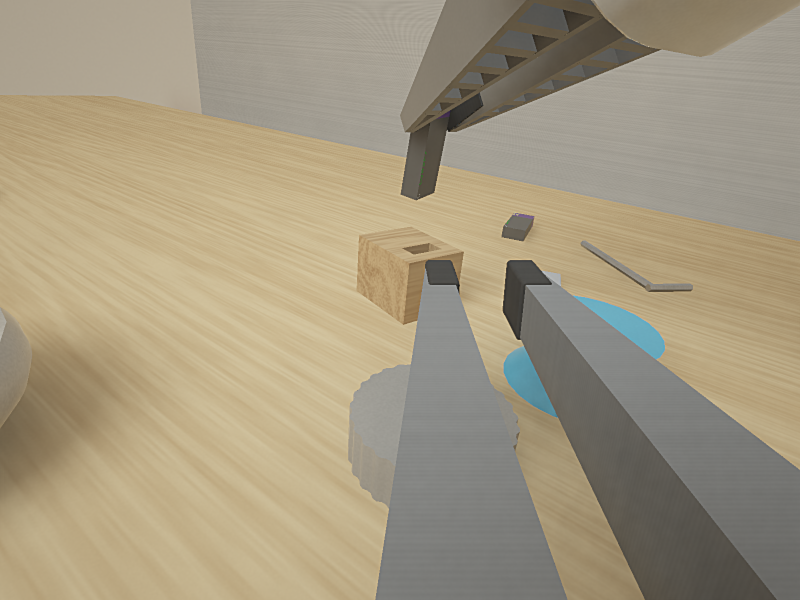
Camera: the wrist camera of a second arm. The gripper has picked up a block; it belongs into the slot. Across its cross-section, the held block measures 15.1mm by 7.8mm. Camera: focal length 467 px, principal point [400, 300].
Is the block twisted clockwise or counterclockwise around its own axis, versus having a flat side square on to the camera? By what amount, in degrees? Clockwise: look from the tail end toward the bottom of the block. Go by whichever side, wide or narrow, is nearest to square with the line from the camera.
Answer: clockwise, 28°
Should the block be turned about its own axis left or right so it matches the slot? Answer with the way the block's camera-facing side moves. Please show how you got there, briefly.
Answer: Across its bottom, its midline runs from [409, 191] to [425, 196]
Matched to the slot, that would run from [412, 190] to [423, 197]
So it's rolled about 20° right
So: left
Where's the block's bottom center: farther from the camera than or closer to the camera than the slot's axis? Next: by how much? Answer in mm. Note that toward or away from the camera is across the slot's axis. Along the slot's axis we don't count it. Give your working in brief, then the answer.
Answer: Bottom at [417, 193], slot at [422, 248]
Gap along the axis ≈ 22.2 mm
Pushed straight in, it lands at [412, 243]
Its miss has a component of 4.2 px farther from the camera
Scale that way ≈ 0.77 px/mm
Offset = 4.2 / 0.77 = 5.5 mm
So: farther, 5.5 mm
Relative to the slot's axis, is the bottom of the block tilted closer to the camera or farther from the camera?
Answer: farther
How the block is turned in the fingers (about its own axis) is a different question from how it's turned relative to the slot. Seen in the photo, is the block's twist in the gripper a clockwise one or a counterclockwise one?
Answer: It's a counterclockwise twist.
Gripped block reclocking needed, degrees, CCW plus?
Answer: -20°
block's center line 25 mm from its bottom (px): [428, 133]
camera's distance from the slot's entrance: 20.4 cm
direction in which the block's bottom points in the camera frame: [-0.15, 0.83, 0.53]
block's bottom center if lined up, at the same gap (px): [427, 198]
